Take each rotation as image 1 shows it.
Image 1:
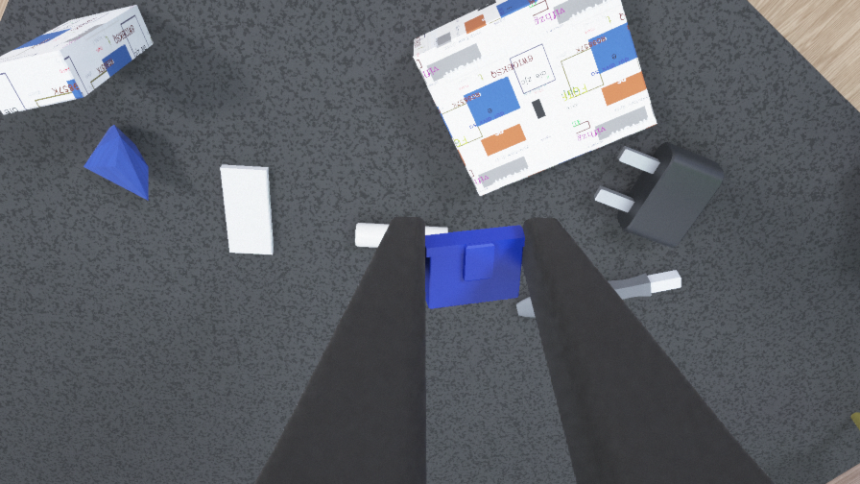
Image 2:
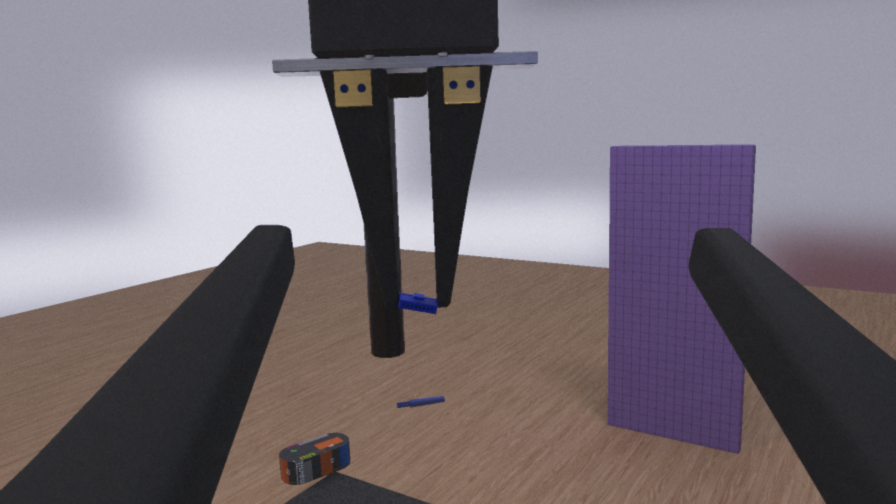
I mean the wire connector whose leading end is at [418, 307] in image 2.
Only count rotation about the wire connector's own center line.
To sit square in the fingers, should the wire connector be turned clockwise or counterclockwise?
Clockwise
